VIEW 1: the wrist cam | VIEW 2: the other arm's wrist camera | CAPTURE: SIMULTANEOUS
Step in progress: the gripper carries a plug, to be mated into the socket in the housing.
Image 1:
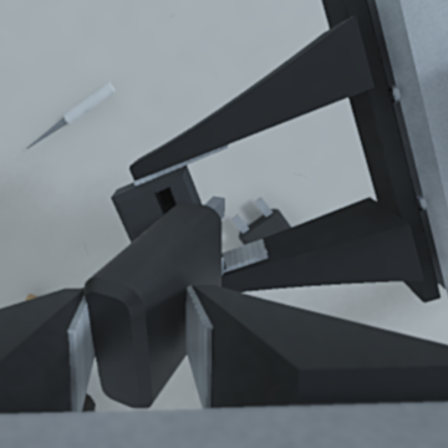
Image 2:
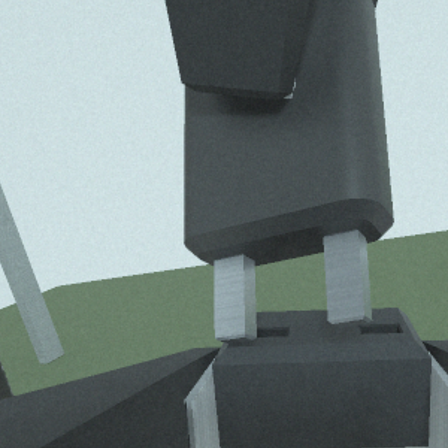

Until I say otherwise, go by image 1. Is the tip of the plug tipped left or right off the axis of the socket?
right
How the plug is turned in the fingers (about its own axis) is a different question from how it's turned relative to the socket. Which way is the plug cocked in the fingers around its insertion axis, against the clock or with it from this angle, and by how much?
Against the clock, 4.2°
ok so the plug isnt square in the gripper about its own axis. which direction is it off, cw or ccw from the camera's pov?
ccw
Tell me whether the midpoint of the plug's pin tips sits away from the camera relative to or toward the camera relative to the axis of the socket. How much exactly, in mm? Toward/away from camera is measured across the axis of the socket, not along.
3.7 mm away
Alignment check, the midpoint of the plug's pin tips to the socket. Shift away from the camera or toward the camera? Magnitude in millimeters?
3.7 mm toward
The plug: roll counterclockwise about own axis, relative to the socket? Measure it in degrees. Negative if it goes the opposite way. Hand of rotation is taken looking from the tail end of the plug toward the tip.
-22.8
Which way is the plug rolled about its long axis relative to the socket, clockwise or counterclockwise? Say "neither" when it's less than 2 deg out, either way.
clockwise
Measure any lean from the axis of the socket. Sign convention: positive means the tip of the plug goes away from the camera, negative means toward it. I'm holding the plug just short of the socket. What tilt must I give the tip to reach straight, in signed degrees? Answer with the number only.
7.1
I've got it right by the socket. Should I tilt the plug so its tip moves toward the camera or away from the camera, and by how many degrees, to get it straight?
Tip away from the camera, 7.1°
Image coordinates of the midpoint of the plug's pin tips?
(219, 235)
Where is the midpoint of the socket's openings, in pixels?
(178, 230)
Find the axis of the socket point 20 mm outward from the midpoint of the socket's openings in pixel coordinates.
(179, 247)
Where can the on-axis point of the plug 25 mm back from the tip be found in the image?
(186, 272)
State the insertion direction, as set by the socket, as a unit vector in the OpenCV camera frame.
[0.05, -0.32, 0.95]
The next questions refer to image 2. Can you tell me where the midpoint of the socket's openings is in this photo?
(324, 330)
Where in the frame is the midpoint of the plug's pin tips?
(290, 332)
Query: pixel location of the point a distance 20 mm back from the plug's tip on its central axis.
(286, 224)
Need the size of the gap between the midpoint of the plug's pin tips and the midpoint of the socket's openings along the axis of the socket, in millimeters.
3.8
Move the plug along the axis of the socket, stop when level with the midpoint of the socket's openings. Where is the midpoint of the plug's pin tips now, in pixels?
(291, 353)
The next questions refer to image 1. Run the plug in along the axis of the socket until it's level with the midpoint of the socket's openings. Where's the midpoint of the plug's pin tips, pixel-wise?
(218, 232)
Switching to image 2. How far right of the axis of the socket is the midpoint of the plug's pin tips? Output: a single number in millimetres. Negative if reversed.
-6.1
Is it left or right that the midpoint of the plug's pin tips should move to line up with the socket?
right
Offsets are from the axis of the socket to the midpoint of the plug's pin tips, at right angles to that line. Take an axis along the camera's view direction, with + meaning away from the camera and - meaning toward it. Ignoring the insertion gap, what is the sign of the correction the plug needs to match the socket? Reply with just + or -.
+
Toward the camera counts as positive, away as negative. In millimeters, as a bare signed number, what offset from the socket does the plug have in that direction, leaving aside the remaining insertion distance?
12.1
